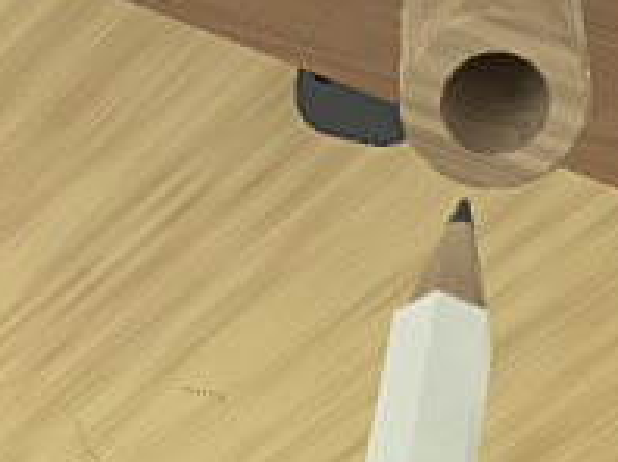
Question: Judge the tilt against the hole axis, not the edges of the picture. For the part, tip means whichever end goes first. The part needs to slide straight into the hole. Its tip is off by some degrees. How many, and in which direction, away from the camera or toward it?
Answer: 9 degrees, toward the camera.

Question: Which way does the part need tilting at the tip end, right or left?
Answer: Left

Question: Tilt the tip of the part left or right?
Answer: Left

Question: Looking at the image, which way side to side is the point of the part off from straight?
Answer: Right

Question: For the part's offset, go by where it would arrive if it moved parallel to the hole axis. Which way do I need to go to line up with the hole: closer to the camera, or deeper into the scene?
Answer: Closer to the camera.

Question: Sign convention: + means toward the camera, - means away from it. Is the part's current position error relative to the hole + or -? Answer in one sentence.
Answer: The error is -.

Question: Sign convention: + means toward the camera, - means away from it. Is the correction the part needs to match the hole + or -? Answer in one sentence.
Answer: The correction is +.

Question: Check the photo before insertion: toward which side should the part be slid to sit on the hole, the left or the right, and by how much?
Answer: The right, 2.4 mm

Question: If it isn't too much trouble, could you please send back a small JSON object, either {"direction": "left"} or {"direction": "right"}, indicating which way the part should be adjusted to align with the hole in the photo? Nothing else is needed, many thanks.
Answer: {"direction": "right"}
